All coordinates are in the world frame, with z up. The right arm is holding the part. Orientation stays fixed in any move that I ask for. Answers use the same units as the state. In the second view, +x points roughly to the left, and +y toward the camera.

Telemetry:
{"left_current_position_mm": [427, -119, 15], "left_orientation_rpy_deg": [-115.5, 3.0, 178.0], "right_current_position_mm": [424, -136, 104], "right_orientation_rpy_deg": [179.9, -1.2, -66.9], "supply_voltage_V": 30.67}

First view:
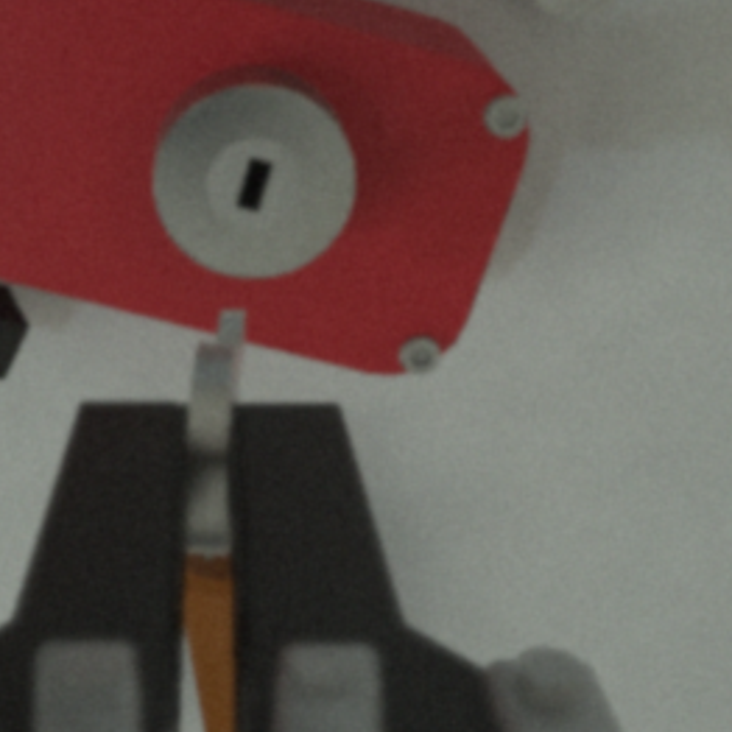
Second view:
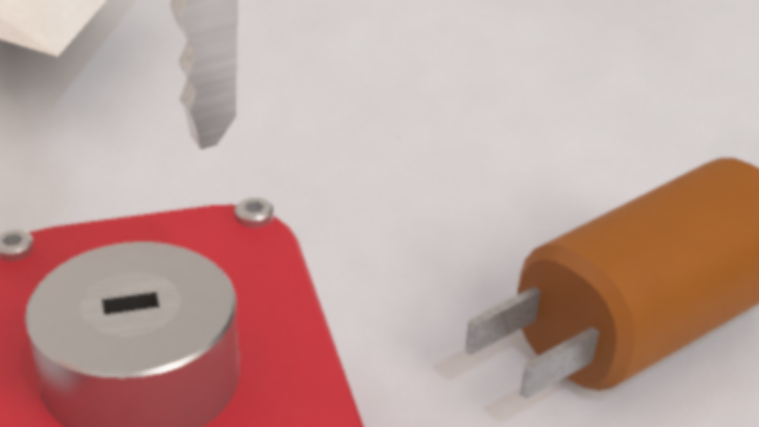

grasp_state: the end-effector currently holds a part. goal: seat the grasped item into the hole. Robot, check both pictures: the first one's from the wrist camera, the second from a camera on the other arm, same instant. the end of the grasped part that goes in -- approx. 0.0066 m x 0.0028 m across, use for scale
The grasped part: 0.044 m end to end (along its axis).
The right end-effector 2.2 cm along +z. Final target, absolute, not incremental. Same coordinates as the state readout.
[424, -136, 126]

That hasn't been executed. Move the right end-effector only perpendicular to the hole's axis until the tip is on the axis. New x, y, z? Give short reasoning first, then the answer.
Now at [424, -136, 104]
Move by [10, 1, 0]
x: 424 + 10 = 434
y: -136 + 1 = -135
z: 104 + 0 = 104
=> [434, -135, 104]
